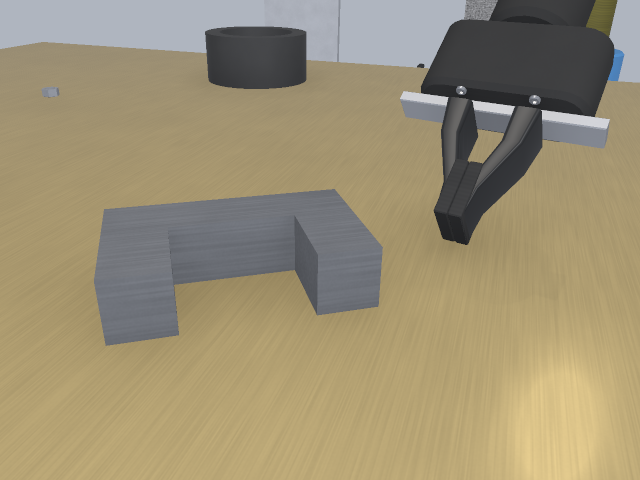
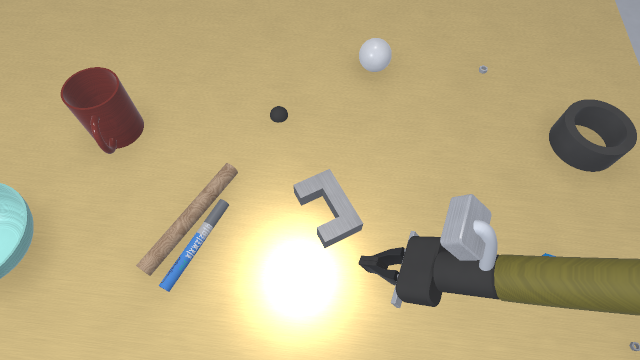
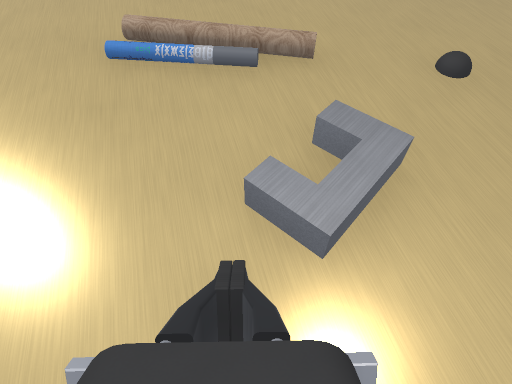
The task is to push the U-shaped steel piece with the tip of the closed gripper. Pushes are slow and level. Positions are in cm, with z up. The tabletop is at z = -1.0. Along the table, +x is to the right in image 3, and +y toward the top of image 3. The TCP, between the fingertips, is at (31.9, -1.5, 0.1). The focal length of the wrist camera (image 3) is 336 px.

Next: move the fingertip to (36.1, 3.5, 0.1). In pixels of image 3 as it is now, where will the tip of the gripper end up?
(309, 204)

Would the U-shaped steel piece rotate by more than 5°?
No.

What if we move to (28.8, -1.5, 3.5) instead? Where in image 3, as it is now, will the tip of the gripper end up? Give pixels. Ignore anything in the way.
(157, 252)

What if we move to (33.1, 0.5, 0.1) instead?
(257, 249)

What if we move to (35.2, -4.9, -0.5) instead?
(304, 360)

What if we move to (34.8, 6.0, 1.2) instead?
(285, 160)
